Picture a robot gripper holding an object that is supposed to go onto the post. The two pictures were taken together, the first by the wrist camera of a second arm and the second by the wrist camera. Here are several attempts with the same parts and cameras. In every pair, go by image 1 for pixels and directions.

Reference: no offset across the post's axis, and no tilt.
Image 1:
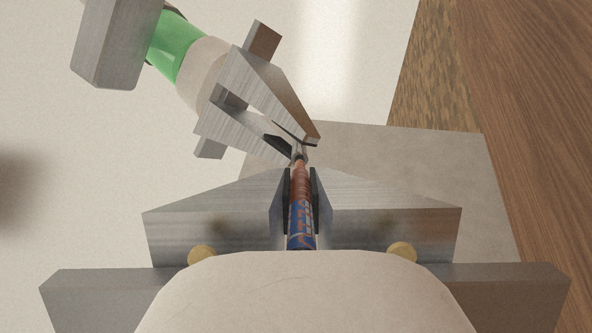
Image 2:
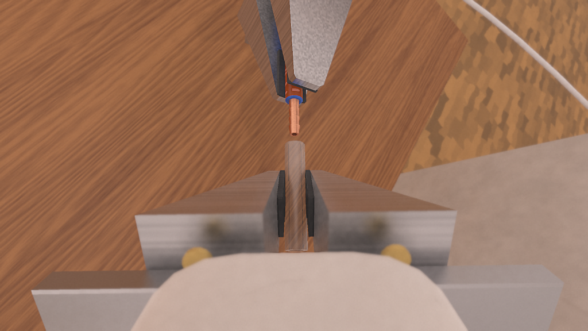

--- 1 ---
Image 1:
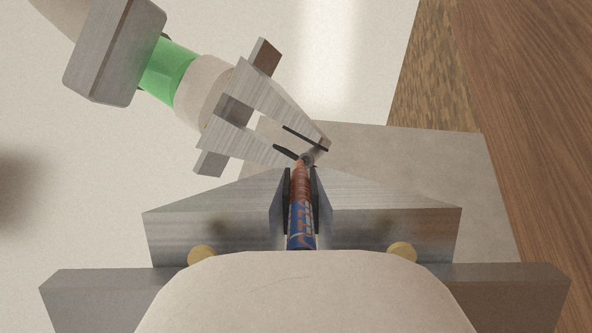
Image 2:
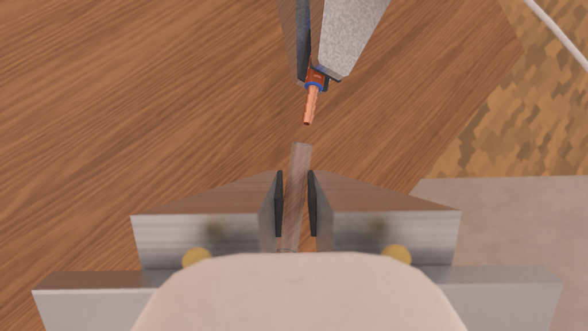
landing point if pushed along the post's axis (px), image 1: [306, 165]

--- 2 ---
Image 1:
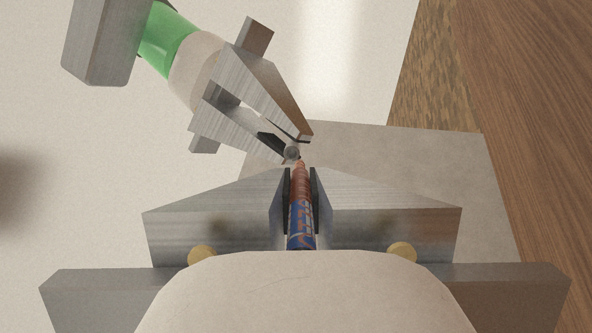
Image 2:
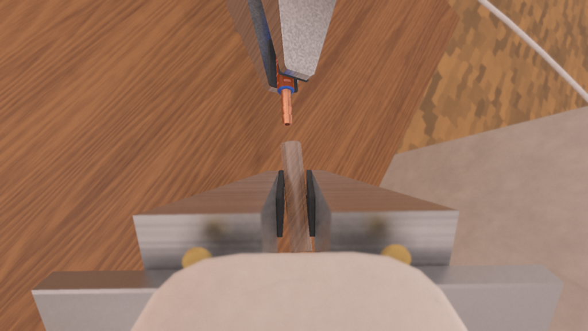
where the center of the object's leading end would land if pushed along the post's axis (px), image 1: [291, 160]
